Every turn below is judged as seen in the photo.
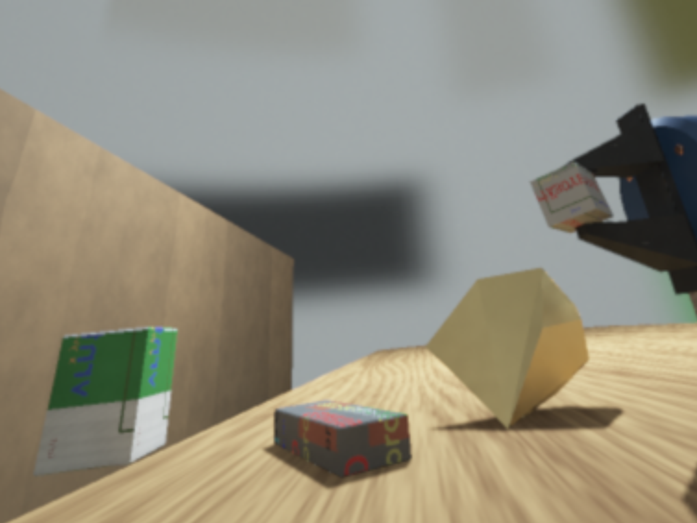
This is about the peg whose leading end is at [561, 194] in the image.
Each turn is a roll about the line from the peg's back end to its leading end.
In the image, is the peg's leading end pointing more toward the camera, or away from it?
toward
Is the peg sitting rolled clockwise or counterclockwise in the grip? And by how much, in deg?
counterclockwise, 9°
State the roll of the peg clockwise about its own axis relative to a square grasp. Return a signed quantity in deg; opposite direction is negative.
-9
